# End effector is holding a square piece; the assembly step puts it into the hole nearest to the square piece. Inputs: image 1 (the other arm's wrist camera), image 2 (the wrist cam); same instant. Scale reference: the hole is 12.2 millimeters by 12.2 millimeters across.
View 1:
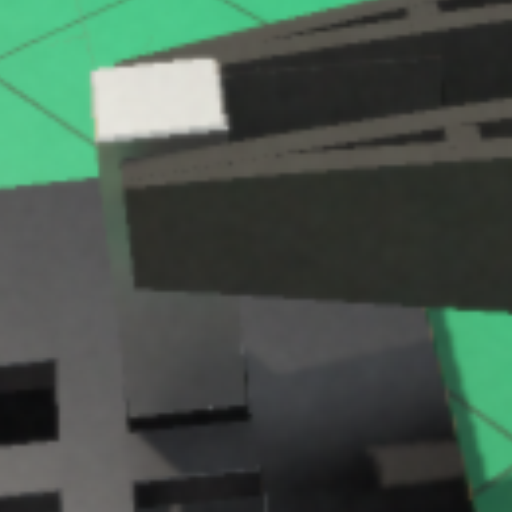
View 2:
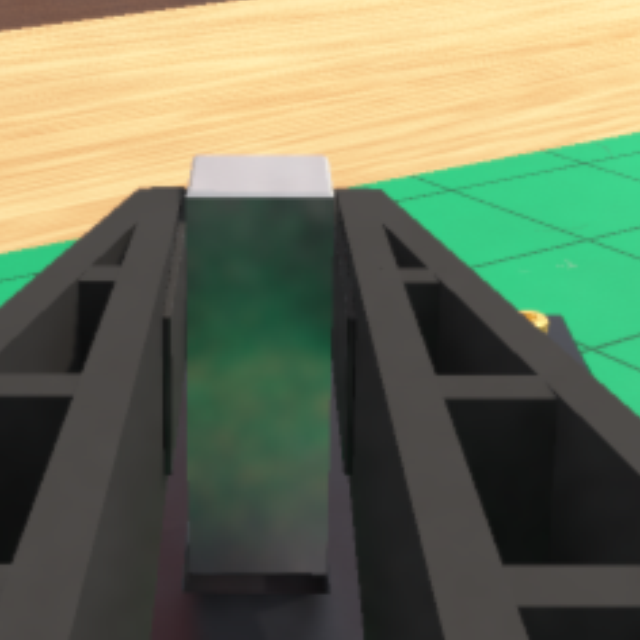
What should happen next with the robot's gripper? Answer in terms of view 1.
It's lined up and straight, so guide it straight in.
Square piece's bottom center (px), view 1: (183, 374)
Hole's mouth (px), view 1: (186, 384)
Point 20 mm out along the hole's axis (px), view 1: (171, 228)
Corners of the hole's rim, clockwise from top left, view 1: (123, 351), (240, 339), (252, 418), (129, 431)
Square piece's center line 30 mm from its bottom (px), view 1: (160, 130)
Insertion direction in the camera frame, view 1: [0.02, 0.64, 0.77]
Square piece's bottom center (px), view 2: (257, 542)
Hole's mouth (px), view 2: (256, 555)
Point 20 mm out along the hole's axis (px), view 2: (258, 343)
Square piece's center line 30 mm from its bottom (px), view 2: (259, 217)
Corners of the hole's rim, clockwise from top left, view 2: (189, 521), (323, 521), (328, 592), (183, 592)
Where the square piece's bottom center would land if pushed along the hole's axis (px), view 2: (257, 554)
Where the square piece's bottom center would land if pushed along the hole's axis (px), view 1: (184, 383)
